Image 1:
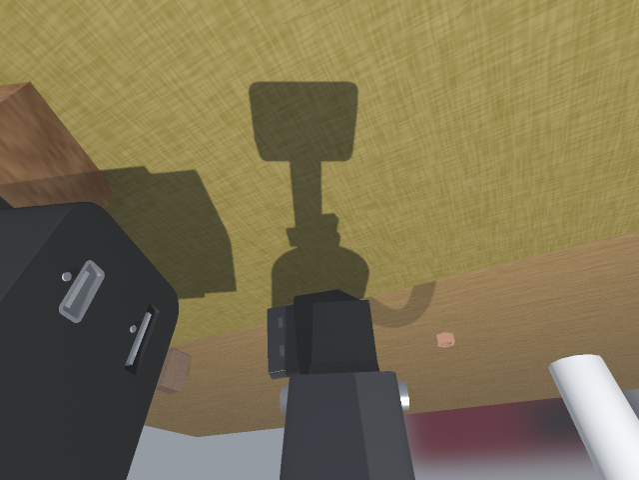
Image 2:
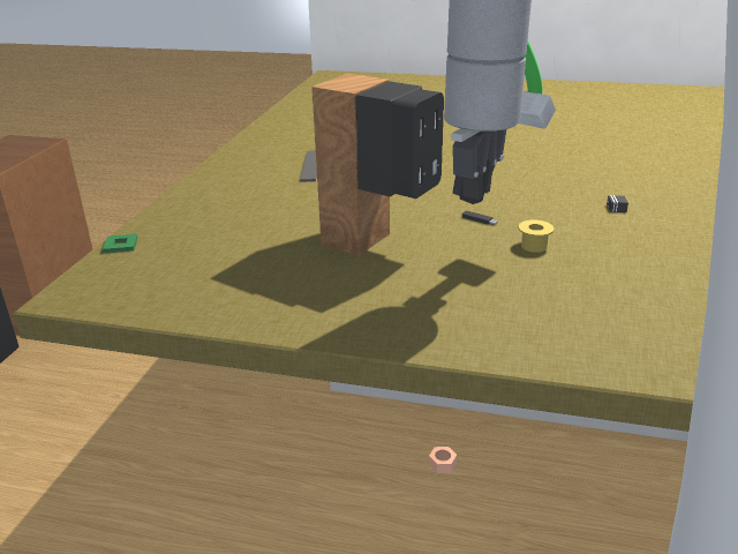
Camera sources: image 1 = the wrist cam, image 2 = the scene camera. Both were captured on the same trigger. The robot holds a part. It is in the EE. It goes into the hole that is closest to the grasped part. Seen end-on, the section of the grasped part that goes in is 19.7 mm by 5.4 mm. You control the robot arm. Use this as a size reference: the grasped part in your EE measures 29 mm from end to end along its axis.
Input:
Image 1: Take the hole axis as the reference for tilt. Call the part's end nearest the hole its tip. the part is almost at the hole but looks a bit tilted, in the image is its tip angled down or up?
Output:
its tip is angled down.
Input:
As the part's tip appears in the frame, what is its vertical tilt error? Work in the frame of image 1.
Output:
Tip tilted down
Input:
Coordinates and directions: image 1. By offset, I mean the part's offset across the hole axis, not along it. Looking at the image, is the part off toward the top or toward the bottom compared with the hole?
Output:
It's off toward the bottom of the image.
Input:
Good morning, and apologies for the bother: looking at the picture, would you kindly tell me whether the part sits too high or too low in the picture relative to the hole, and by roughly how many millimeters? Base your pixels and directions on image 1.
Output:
Too low, by 3 mm
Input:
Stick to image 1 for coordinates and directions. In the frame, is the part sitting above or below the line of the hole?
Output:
Below
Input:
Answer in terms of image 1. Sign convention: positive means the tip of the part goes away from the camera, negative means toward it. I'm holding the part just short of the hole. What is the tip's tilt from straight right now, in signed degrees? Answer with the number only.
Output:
-4.9
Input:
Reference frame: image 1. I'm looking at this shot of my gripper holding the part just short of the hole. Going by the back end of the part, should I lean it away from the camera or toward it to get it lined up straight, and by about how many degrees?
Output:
Toward the camera, 4.9°
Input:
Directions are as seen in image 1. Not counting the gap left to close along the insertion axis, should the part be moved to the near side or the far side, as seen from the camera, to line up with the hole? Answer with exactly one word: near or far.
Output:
near
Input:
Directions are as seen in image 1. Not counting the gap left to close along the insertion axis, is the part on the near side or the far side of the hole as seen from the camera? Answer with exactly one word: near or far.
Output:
far
